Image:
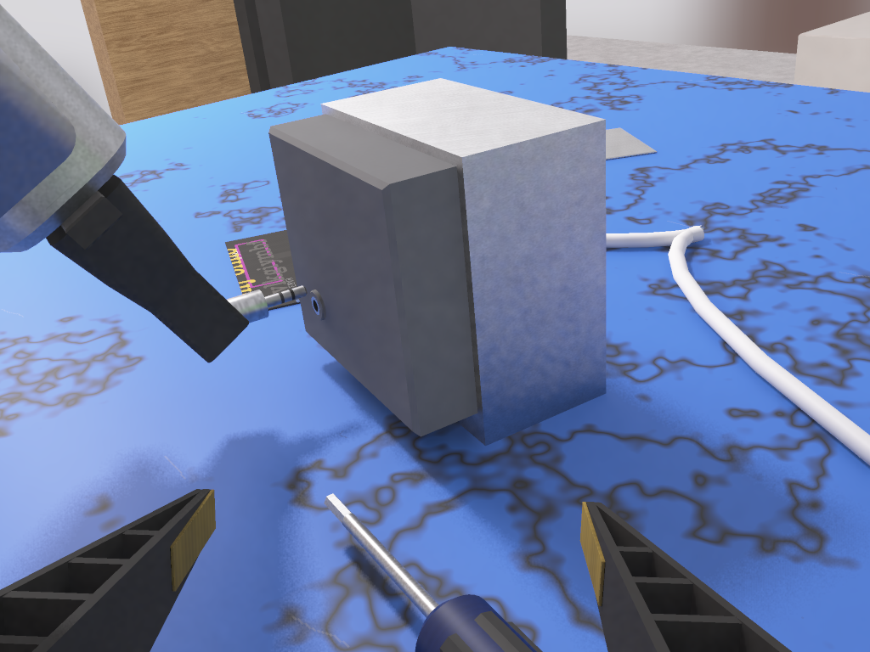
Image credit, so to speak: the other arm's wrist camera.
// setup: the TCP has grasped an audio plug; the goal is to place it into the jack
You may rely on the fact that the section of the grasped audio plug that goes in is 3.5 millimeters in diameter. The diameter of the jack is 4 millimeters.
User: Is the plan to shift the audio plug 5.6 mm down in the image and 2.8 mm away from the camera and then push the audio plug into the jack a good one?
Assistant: Yes. It's already straight, so go ahead.
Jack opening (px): [315, 305]
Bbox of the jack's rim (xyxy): [313, 299, 318, 311]
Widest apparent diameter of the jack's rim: 13 px
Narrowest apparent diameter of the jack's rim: 4 px
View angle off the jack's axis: 73°
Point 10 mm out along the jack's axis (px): [286, 315]
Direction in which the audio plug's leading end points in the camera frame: [0.86, -0.31, 0.42]
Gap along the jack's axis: 2.5 mm
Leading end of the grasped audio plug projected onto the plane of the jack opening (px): [312, 288]
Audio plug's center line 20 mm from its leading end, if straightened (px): [244, 309]
